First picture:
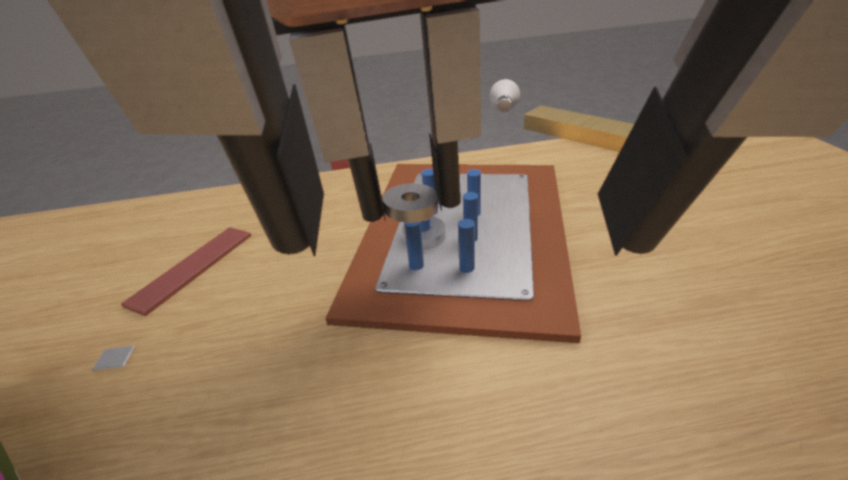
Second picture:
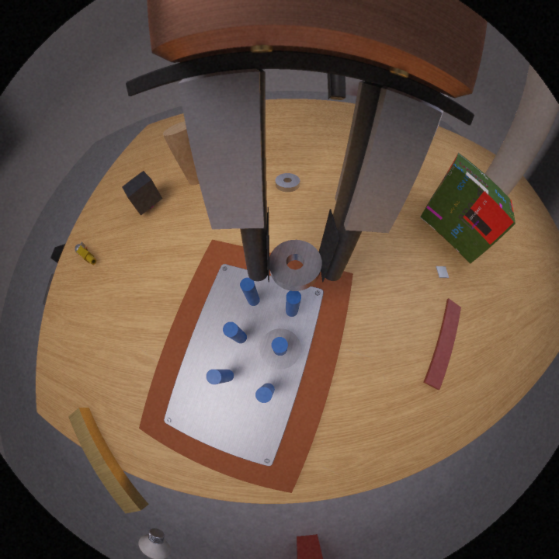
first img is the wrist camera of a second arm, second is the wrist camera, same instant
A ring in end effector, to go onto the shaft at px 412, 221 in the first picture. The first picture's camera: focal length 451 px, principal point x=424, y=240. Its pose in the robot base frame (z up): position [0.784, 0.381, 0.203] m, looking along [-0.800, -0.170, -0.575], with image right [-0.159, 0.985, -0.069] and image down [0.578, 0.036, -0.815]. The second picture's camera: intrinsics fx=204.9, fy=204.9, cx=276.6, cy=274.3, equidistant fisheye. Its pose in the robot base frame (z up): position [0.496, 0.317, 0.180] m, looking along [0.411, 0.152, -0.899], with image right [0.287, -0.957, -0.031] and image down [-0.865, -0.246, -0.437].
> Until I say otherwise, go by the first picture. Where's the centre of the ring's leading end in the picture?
x=411, y=208
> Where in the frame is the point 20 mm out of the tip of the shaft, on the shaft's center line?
x=409, y=194
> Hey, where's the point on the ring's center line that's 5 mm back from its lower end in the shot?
x=410, y=201
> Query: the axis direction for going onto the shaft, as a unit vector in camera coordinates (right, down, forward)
[0.07, 0.81, 0.58]
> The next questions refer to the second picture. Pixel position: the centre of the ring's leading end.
x=295, y=267
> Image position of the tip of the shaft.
x=293, y=296
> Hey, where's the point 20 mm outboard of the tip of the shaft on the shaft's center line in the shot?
x=295, y=285
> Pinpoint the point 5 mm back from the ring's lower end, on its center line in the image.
x=295, y=263
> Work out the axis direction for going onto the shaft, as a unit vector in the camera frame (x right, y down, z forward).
[0.03, 0.44, 0.90]
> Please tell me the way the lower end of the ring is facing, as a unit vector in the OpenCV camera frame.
[0.08, 0.43, 0.90]
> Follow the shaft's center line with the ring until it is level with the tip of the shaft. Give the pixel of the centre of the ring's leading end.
x=294, y=279
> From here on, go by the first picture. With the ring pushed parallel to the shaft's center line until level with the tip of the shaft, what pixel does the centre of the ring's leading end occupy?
x=413, y=233
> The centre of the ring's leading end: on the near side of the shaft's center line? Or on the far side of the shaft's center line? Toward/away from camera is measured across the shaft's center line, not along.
Near side
